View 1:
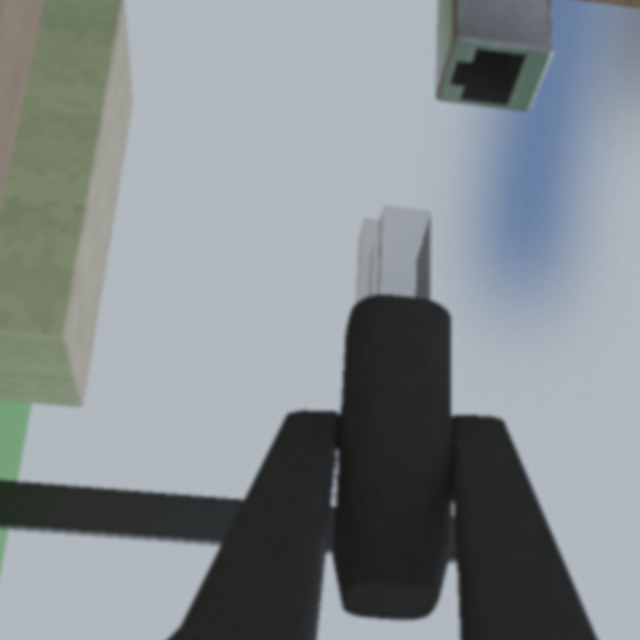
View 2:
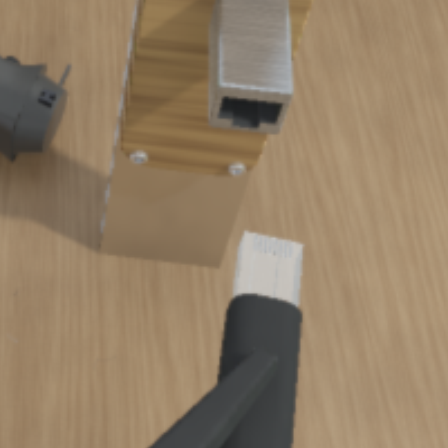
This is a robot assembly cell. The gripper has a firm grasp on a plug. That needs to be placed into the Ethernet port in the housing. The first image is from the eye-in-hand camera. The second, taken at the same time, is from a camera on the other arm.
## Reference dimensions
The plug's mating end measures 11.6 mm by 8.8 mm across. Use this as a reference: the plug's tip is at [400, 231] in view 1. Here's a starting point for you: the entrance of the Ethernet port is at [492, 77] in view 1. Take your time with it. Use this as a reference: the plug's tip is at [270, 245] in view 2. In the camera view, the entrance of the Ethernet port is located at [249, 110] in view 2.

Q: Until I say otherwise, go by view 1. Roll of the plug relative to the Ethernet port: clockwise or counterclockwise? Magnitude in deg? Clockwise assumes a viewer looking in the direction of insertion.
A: Clockwise, 0.9°
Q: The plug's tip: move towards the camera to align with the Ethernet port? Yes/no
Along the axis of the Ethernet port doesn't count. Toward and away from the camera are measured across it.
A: Yes
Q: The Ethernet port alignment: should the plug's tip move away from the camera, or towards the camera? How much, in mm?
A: Towards, 3.9 mm
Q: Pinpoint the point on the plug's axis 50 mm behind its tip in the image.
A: [391, 580]
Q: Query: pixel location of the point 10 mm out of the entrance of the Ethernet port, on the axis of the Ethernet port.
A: [492, 133]
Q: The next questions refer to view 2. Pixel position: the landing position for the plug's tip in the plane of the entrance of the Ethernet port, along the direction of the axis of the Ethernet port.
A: [267, 147]
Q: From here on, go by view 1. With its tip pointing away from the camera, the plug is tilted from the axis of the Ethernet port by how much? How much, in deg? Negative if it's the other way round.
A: +6.3
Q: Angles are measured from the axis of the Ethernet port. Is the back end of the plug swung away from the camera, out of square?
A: No
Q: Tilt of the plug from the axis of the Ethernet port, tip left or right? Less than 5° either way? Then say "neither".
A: neither
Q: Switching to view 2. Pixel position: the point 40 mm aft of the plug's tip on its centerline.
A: [250, 438]
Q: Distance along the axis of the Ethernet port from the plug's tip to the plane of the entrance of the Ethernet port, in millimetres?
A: 24.3 mm
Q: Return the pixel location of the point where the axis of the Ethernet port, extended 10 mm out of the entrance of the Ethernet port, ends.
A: [250, 149]
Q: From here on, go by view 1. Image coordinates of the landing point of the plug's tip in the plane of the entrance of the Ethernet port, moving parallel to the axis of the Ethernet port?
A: [405, 92]
